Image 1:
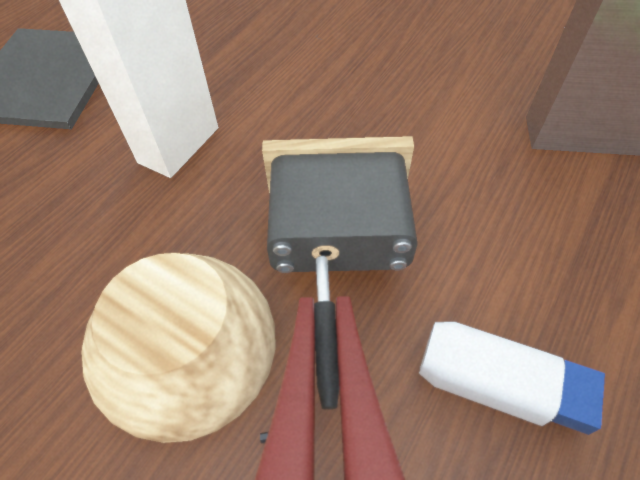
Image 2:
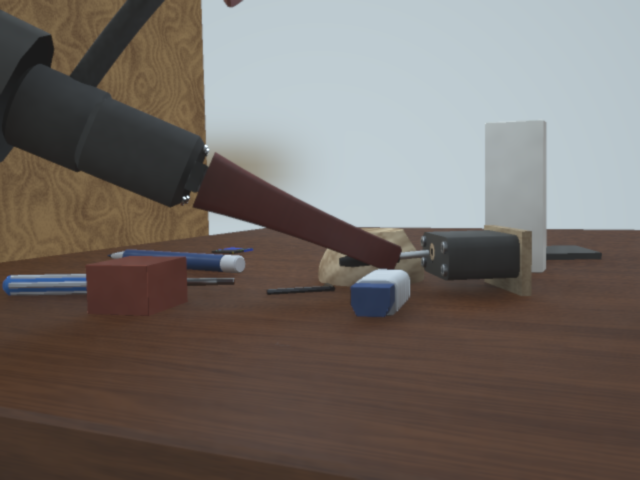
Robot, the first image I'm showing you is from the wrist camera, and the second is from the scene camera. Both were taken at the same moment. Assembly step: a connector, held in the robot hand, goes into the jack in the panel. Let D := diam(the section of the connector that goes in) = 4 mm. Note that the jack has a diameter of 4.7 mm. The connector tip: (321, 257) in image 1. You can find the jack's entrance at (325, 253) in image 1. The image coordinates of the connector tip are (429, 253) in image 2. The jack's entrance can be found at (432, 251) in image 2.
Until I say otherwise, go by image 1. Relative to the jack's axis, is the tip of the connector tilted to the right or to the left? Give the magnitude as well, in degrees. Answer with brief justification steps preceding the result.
Tip at (321, 257)
50 mm back along its center line: (329, 403)
If it were straight, that would be at (324, 401)
The difference has a component of 4.3 px to the right
At about 3.34 px/mm, that's 4.3 / 3.34 = 1.3 mm
Its rear end leans asin(1.3 / 50) = 1° that way, so its tip points to the left
Answer: 1° left
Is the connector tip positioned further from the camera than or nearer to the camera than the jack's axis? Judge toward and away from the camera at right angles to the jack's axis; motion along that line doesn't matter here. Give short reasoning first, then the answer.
Image 1: tip at (321, 257), jack at (325, 253)
Image 2: tip at (429, 253), jack at (432, 251)
Let g be the gap along the axis, d the offset away from image 1's camera, and s the offset to the right in image 1
s ≈ -1.4 mm
In image 1 it looks 1.6 mm out along the axis: 0.85 g + 0.53 d = 1.6
In image 2 it looks 0.8 mm across the axis (down is positive): 0.99 d + 0.1 s = 0.8
Solving: g = 1.3 mm, d = 0.9 mm
Answer: Further
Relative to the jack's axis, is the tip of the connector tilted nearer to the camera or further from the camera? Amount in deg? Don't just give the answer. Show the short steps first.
Tip at (321, 257)
50 mm back along its center line: (329, 403)
If it were straight, that would be at (324, 401)
The difference has a component of 2.7 px further from the camera
At about 0.94 px/mm, that's 2.7 / 0.94 = 2.9 mm
Its rear end leans asin(2.9 / 50) = 3° that way, so its tip points nearer to the camera
Answer: 3° nearer
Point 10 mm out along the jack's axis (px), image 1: (326, 277)
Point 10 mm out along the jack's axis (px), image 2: (414, 252)
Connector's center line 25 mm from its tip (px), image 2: (386, 257)
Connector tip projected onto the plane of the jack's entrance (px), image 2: (431, 253)
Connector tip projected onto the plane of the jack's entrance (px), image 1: (321, 254)
